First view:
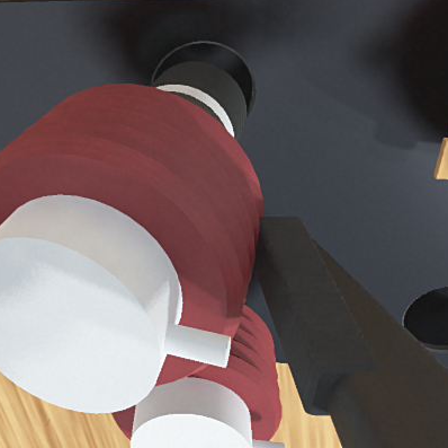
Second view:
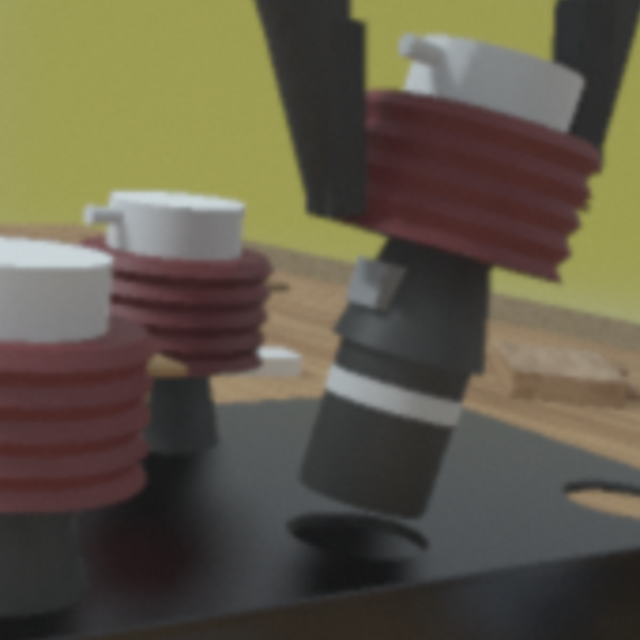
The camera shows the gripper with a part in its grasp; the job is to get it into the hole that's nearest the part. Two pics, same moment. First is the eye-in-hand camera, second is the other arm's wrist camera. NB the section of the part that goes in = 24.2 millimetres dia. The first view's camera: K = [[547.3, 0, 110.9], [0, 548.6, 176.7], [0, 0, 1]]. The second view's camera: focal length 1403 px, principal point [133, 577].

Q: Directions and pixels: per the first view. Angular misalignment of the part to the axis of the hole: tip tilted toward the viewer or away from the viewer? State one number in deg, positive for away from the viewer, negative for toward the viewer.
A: 1
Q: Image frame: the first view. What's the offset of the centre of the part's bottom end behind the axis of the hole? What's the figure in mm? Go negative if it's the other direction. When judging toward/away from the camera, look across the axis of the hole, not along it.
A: 1.7
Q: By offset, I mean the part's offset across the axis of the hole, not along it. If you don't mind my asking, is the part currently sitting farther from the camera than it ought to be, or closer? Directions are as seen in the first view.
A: farther
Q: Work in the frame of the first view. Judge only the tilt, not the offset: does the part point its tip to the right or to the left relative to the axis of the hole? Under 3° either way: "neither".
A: right
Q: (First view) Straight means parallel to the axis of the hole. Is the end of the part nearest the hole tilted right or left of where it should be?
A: right
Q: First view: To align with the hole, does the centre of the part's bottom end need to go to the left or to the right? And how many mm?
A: 1.0 mm right
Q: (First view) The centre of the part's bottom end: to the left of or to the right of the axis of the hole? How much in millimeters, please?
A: 1.0 mm left
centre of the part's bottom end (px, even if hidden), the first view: [197, 108]
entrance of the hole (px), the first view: [201, 93]
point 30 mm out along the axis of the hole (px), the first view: [199, 146]
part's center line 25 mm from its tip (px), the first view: [168, 152]
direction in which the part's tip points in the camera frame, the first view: [0.36, -0.46, 0.81]
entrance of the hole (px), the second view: [357, 534]
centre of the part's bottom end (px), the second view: [360, 498]
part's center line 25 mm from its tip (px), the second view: [402, 366]
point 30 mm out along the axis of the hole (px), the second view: [380, 373]
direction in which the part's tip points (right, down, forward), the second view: [-0.26, 0.93, 0.25]
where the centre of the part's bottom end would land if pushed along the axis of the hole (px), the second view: [355, 530]
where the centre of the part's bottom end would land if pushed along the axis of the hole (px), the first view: [197, 99]
